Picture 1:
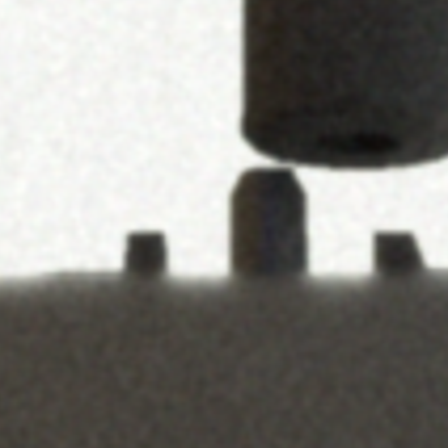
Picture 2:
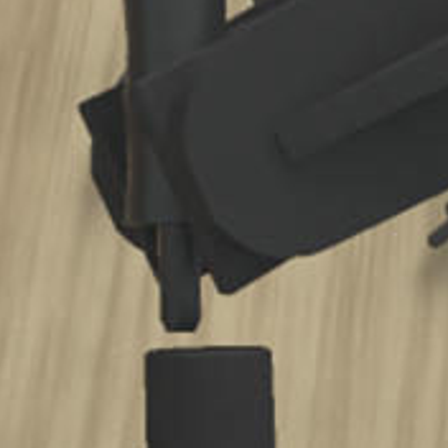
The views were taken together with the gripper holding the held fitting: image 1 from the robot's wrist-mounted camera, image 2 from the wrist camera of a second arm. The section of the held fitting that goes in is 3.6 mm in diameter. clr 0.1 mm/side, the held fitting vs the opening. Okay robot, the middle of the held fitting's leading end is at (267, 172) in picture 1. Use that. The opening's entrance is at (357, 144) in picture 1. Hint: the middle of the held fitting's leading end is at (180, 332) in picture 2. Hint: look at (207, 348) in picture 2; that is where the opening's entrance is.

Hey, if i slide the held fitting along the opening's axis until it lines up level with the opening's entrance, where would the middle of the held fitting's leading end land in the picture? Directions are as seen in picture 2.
(181, 347)
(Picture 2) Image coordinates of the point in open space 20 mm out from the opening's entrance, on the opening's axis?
(200, 105)
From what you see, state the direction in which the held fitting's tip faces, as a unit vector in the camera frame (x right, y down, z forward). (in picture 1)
[-0.01, -0.97, 0.25]
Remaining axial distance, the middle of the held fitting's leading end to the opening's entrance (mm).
1 mm
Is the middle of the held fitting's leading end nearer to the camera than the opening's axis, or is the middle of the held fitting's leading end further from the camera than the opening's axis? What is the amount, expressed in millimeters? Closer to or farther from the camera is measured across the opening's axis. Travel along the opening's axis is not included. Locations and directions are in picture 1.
0 mm
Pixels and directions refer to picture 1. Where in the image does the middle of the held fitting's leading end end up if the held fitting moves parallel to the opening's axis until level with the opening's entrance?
(268, 145)
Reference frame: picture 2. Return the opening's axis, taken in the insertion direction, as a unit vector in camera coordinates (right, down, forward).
[0.03, 0.99, -0.16]
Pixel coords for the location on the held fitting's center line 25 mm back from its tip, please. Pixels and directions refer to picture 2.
(175, 40)
